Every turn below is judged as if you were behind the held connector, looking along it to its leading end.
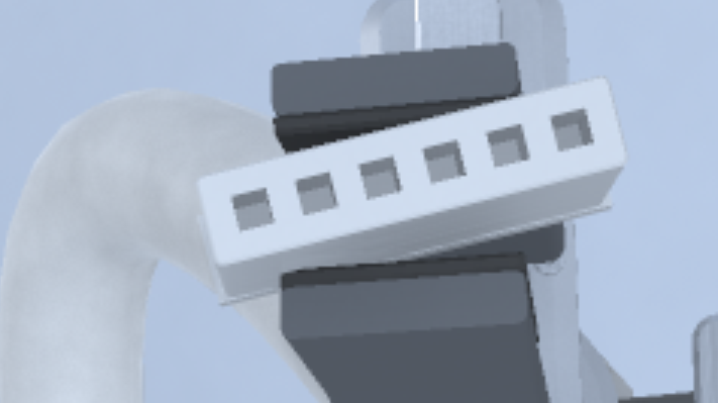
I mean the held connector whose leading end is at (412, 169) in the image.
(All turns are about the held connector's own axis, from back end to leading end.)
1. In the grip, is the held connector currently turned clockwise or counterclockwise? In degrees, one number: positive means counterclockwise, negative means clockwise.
-12
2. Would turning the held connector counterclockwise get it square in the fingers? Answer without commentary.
yes
